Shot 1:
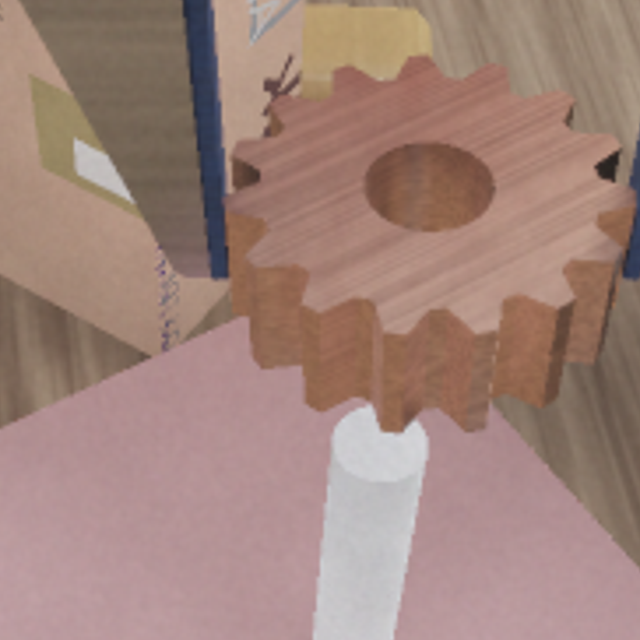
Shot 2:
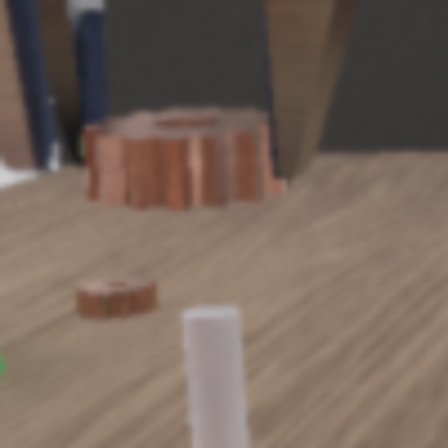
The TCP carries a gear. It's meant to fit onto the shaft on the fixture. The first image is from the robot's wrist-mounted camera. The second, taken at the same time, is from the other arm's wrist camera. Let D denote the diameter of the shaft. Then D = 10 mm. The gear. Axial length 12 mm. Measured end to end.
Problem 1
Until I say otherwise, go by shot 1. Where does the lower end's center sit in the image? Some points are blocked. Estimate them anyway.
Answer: (422, 289)
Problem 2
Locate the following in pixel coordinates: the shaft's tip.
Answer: (380, 443)
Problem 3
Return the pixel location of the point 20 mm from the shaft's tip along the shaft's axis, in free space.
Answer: (399, 308)
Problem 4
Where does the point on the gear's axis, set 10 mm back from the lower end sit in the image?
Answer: (428, 202)
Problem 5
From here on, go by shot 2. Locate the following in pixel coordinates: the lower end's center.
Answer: (188, 189)
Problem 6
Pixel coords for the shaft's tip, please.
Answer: (210, 312)
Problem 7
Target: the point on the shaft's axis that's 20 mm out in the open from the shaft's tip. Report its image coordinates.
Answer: (201, 199)
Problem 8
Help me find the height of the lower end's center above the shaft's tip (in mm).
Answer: 21.8 mm
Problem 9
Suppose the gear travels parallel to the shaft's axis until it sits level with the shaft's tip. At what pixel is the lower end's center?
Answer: (198, 312)
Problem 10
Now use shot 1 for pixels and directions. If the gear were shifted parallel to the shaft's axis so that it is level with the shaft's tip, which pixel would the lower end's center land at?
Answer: (399, 439)
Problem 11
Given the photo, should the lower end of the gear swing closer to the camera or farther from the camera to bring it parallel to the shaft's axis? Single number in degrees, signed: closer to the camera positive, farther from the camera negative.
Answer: -2
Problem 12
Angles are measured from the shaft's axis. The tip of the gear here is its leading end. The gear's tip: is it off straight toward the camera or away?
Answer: Toward, by 2°.
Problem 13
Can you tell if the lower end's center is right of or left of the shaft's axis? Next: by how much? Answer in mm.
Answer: Right, 1.9 mm
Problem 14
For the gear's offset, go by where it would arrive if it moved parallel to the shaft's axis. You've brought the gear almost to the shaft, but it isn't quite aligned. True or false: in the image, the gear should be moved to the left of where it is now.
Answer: True
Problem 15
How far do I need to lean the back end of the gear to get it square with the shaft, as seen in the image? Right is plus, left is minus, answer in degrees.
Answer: 4°
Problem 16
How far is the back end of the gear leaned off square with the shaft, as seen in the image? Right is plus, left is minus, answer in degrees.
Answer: -4°
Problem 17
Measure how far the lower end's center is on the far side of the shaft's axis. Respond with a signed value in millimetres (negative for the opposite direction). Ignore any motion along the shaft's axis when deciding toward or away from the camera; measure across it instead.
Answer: 0.9
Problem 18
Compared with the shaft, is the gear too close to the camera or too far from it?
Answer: Too far
